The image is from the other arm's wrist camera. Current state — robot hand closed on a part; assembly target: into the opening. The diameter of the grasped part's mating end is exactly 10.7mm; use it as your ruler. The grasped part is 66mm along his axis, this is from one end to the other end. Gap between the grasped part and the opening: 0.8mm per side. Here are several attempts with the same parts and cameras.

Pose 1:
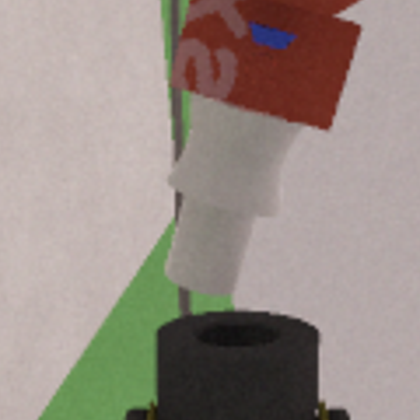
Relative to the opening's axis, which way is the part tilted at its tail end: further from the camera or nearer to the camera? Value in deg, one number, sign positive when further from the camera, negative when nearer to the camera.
-4
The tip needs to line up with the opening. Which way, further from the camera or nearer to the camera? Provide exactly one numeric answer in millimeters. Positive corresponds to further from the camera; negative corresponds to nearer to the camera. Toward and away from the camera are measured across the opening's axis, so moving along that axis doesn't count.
1.6

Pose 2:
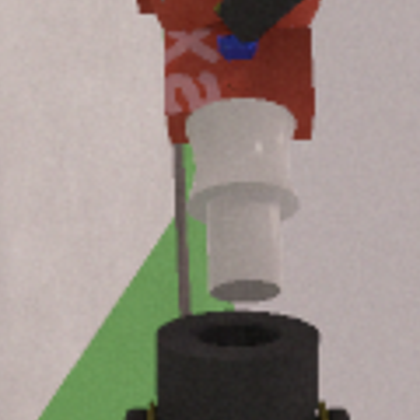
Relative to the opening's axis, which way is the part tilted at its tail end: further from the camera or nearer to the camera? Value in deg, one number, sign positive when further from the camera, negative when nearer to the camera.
34
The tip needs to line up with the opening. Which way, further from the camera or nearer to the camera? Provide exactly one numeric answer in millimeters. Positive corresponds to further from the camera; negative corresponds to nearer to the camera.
4.2

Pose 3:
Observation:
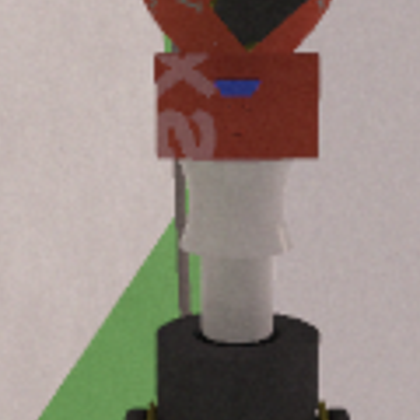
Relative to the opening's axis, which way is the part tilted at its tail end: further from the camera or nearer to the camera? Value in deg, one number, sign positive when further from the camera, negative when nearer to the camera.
0
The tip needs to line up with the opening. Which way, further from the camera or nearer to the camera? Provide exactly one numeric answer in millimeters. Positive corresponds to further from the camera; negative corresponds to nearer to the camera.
0.0

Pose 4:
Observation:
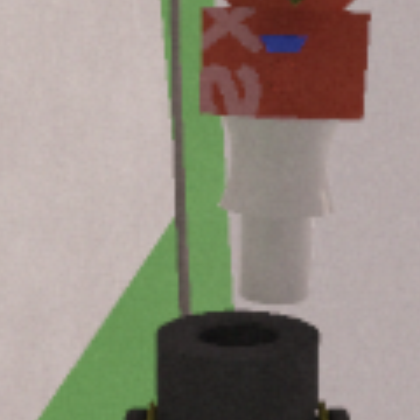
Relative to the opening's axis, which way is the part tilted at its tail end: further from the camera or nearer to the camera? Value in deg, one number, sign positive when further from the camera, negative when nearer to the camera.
-1
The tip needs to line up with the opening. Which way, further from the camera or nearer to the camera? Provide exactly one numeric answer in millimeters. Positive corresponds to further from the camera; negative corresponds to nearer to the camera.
-0.4

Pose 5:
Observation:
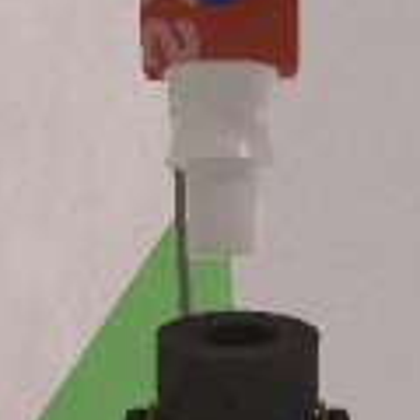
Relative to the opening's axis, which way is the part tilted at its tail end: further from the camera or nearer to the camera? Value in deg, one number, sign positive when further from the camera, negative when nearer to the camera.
14
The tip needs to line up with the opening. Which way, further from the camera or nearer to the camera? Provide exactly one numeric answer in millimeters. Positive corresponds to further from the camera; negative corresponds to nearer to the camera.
-0.1

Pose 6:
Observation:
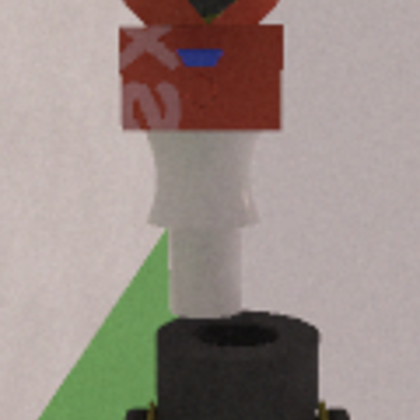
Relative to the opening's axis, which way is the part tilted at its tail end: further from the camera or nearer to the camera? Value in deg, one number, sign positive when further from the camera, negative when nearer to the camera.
4
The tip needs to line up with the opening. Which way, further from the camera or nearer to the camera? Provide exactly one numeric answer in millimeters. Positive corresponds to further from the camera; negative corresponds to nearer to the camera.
0.1

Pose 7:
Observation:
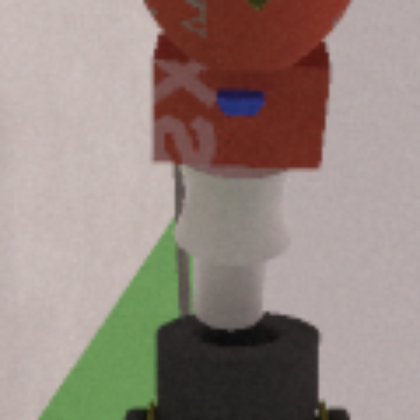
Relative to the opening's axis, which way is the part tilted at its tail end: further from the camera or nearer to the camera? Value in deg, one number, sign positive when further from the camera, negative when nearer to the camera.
-19
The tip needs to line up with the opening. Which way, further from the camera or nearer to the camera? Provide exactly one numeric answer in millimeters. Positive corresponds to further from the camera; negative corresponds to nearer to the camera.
-2.8

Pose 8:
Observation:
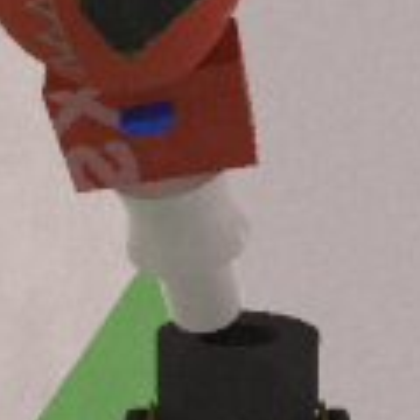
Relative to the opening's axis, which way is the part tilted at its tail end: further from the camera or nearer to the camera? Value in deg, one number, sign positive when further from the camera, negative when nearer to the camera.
-29
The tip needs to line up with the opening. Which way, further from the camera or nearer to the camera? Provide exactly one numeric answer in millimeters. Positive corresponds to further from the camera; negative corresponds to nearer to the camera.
5.9
